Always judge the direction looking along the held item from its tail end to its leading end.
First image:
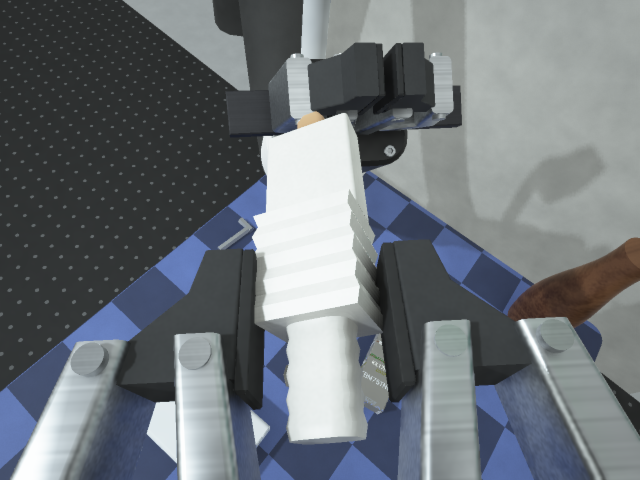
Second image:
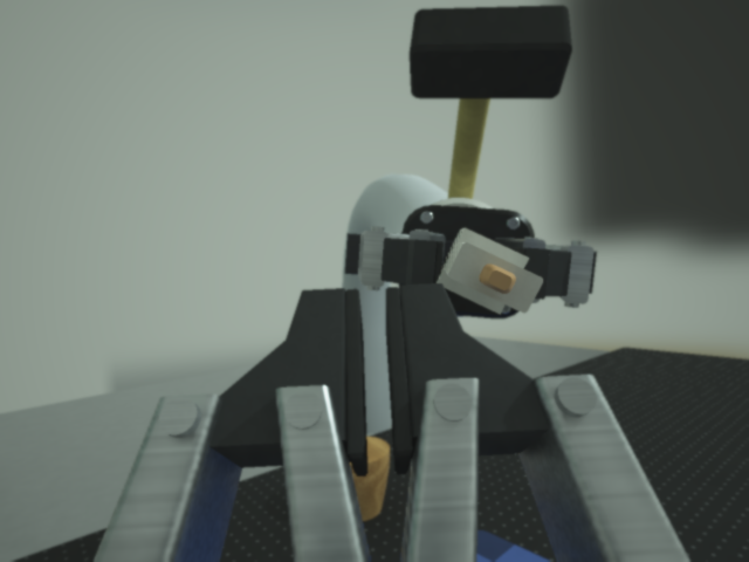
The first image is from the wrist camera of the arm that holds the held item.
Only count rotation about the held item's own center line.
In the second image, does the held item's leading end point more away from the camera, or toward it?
Toward
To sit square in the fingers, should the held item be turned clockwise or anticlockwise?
Clockwise
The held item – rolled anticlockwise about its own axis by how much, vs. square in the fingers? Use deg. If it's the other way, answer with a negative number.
21
